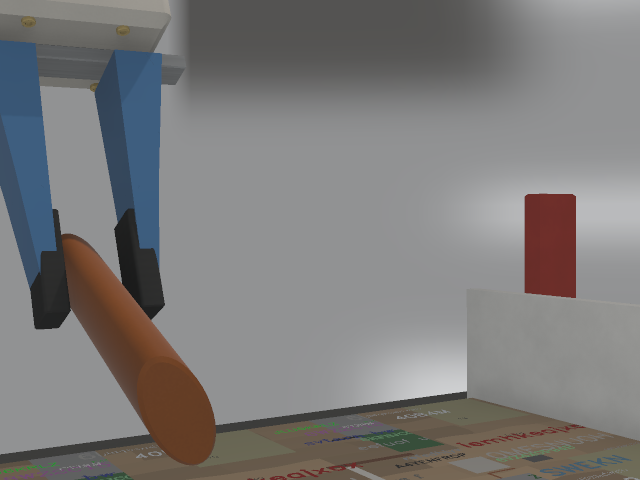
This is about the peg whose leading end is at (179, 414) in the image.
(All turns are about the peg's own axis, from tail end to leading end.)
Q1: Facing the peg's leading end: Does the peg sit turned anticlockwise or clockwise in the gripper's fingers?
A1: Anticlockwise
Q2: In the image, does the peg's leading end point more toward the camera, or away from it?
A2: Toward
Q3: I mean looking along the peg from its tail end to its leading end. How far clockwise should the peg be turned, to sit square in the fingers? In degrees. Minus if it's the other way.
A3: -29
